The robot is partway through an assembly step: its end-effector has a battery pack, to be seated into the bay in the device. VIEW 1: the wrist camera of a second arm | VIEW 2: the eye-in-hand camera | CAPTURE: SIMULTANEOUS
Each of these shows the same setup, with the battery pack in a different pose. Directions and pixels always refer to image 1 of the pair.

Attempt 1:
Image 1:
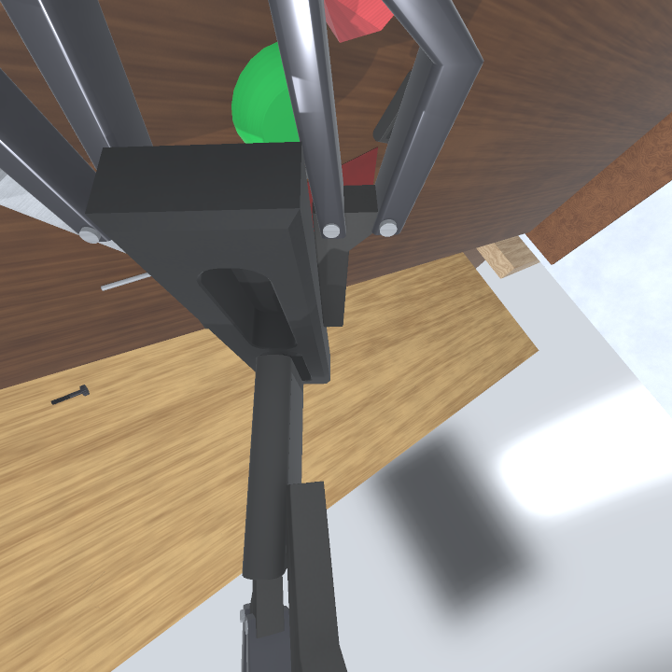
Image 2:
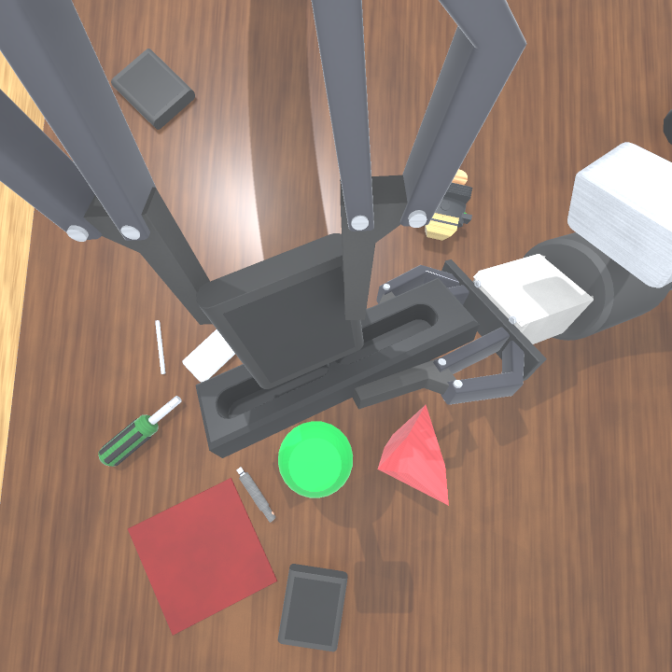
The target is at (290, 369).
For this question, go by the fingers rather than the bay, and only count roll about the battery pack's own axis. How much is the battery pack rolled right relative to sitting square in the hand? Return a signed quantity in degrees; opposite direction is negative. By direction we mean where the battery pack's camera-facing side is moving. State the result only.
-22
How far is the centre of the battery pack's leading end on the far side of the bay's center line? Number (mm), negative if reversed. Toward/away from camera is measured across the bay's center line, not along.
-23.2
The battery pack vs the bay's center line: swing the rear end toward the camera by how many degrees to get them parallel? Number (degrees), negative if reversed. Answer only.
0
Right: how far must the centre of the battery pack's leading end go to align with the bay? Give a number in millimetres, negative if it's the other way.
2.8
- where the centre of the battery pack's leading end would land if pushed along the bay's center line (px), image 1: (284, 356)

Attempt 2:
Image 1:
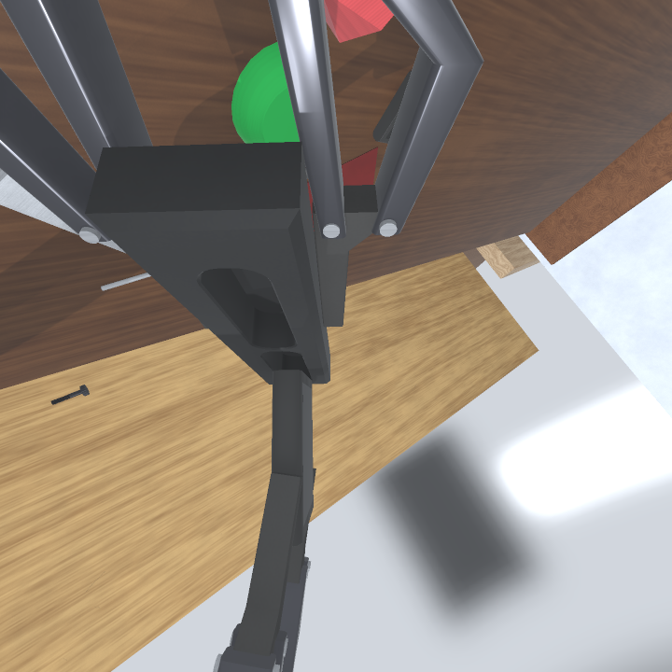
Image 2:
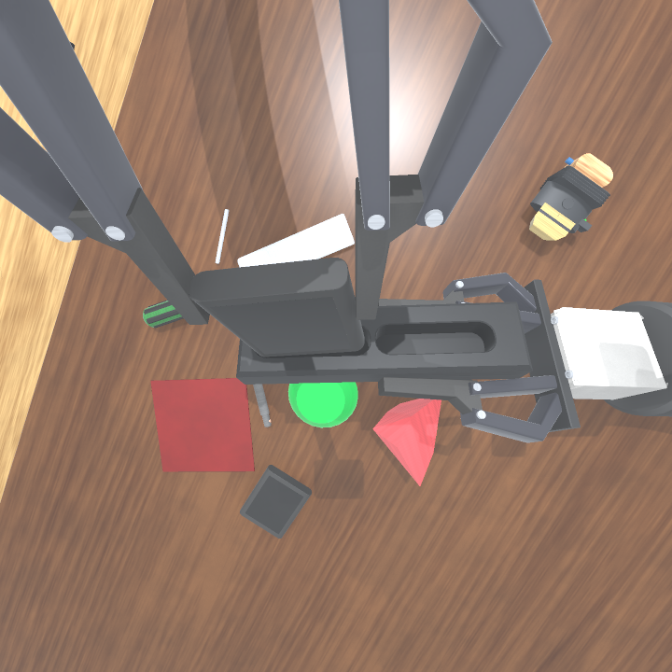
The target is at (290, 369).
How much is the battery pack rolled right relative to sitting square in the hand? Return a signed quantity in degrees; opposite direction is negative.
0
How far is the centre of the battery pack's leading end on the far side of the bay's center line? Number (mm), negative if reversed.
0.4
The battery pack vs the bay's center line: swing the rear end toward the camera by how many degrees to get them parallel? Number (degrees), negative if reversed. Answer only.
6
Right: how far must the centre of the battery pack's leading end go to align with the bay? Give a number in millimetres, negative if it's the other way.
-2.6
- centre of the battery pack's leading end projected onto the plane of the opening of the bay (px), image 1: (295, 369)
